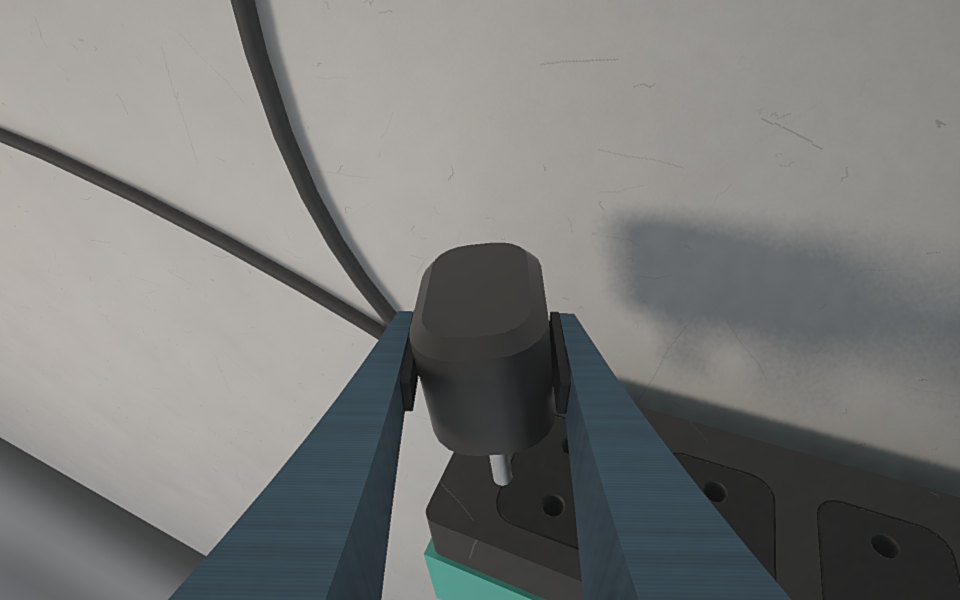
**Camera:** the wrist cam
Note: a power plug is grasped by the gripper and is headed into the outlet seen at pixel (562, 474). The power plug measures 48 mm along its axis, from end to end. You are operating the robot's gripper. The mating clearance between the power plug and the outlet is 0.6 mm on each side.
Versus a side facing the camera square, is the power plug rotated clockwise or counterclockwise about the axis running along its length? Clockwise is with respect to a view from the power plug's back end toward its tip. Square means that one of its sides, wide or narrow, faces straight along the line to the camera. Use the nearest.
clockwise

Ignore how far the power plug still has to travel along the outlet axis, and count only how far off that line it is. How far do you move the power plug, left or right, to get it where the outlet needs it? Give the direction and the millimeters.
15.9 mm right

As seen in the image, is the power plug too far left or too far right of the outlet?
Too far left

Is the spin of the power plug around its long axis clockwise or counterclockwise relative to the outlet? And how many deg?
21° counterclockwise

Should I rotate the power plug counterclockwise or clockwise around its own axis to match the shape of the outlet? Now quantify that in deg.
21° clockwise

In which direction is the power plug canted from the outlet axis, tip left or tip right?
right

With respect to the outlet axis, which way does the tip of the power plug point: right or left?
right

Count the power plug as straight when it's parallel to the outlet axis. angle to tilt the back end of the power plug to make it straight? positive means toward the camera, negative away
+8°

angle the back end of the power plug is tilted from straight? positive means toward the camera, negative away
-8°

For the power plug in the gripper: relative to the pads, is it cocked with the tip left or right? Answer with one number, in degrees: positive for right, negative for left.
+8

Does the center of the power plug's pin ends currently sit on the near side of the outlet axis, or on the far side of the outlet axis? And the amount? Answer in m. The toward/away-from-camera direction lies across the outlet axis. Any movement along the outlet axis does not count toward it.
0.0046 m to the near side

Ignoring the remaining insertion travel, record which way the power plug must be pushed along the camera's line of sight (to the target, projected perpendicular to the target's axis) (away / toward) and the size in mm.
Away, 4.6 mm
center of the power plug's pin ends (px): (502, 446)
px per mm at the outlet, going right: 3.7
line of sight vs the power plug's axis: 41°
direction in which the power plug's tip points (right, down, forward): [0.13, 0.82, 0.55]

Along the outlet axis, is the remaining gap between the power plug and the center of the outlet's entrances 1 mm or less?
no
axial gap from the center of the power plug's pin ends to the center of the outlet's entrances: 0.0188 m
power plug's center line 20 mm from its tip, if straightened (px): (501, 397)
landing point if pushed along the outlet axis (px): (503, 483)
